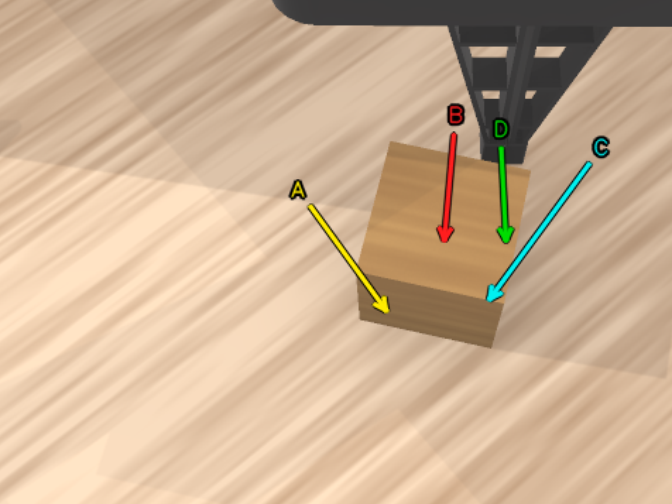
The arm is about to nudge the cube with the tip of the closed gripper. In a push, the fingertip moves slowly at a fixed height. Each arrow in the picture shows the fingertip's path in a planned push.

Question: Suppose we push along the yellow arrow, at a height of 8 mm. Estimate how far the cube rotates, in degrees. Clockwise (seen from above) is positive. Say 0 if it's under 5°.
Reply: -34
